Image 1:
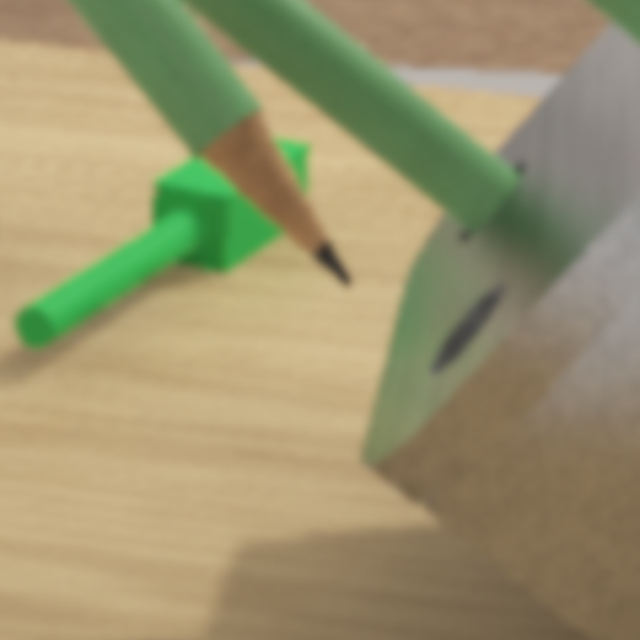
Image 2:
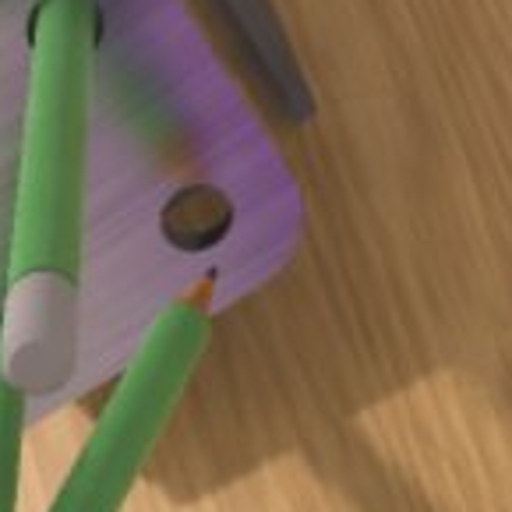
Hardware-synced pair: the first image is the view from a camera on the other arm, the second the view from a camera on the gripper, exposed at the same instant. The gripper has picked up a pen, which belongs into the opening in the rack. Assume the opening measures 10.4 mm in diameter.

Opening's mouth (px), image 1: (467, 329)
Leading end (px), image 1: (350, 285)
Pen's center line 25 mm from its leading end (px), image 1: (174, 64)
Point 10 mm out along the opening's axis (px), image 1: (380, 260)
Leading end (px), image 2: (214, 268)
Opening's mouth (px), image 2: (196, 218)
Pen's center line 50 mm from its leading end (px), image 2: (110, 460)
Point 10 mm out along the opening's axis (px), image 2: (197, 251)
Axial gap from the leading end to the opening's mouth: 11 mm
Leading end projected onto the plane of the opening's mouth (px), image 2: (212, 233)
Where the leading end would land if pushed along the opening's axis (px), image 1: (442, 358)
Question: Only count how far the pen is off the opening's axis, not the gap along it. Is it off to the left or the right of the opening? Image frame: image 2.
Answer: right
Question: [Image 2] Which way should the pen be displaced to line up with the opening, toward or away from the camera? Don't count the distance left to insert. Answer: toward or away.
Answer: toward
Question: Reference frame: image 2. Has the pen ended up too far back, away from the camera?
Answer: Yes
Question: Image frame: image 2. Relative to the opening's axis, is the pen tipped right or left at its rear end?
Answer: Left
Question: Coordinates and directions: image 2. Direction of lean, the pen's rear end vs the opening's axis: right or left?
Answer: Left
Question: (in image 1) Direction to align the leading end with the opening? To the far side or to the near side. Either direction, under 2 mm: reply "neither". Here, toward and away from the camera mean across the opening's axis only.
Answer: neither
